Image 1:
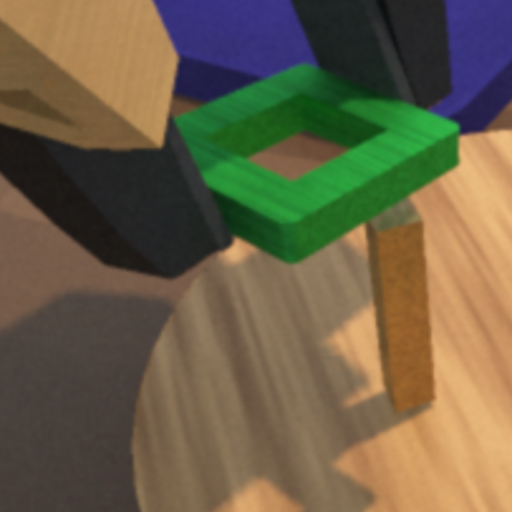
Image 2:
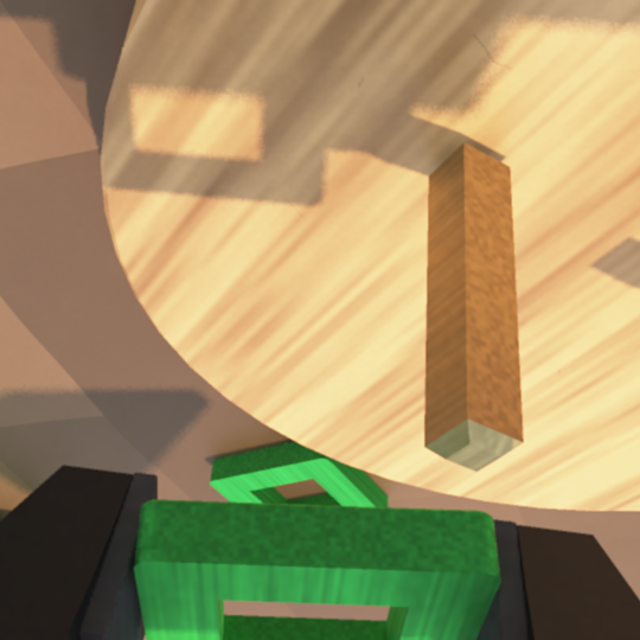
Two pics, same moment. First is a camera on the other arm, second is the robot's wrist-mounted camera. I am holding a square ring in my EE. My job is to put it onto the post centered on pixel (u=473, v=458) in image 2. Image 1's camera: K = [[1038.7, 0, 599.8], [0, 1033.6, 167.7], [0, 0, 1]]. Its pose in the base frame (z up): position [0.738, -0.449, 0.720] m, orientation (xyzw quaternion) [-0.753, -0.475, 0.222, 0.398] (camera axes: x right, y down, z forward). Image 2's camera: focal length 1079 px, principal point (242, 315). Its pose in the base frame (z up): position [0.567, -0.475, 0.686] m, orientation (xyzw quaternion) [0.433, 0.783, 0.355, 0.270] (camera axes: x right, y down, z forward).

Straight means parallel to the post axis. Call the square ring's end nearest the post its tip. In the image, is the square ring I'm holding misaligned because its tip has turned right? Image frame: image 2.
No
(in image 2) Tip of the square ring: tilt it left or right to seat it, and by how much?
Right by 4.5°
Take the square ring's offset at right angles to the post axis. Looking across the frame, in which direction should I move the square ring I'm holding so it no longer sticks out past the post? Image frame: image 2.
To the right.
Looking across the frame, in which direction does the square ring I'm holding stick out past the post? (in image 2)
To the left.
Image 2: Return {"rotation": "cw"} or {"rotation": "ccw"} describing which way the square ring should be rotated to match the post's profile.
{"rotation": "cw"}
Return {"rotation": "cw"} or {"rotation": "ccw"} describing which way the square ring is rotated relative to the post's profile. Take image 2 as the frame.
{"rotation": "ccw"}
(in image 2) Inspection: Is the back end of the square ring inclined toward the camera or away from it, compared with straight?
The back end is inclined 1.6° toward the camera.
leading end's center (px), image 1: (301, 172)
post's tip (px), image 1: (391, 204)
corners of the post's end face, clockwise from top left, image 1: (374, 200), (400, 193), (408, 208), (382, 215)
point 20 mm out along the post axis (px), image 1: (379, 71)
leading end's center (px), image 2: (308, 581)
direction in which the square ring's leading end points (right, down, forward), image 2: [0.04, -0.77, 0.63]
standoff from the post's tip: 13.1 mm
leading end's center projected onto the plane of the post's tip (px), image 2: (320, 444)
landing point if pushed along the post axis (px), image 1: (314, 259)
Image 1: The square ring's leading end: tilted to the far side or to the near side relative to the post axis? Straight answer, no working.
near side
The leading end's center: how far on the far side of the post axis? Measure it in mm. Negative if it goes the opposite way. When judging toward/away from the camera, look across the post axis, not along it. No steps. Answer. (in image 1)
-9.1
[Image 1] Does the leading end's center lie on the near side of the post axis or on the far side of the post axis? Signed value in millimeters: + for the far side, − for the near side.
-9.1
